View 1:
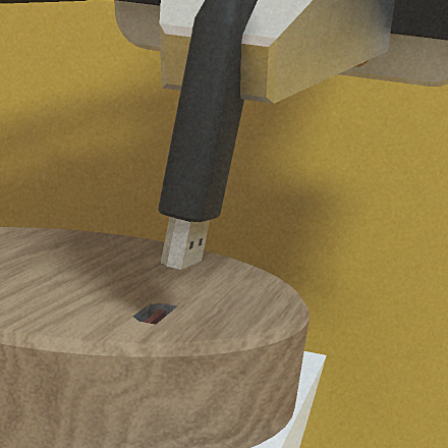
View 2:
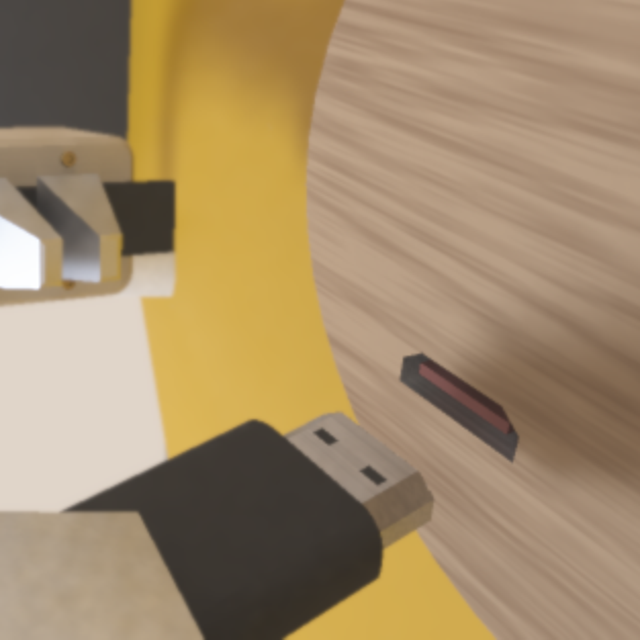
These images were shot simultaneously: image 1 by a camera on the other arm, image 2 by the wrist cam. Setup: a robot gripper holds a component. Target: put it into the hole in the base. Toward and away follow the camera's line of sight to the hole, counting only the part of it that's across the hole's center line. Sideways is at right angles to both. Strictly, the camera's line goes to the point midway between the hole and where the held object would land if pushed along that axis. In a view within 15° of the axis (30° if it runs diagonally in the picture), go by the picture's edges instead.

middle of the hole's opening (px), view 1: (154,312)
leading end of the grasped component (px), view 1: (179,263)
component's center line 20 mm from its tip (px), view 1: (201,154)
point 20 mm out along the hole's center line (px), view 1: (165,206)
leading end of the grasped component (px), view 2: (377,456)
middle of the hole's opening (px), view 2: (456,399)
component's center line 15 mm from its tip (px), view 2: (264,518)
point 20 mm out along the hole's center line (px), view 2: (304,454)
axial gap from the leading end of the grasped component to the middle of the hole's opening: 10.1 mm
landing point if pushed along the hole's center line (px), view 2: (449,428)
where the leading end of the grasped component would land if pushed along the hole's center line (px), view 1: (173,316)

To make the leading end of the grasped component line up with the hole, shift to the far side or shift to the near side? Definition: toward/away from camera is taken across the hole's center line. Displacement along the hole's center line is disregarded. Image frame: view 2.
near side

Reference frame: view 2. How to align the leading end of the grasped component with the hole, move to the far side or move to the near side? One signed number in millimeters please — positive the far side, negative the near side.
-3.0

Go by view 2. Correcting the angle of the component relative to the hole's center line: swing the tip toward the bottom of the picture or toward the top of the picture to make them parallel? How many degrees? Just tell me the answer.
6 degrees down

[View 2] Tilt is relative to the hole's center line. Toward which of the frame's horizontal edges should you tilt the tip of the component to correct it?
Toward the bottom edge
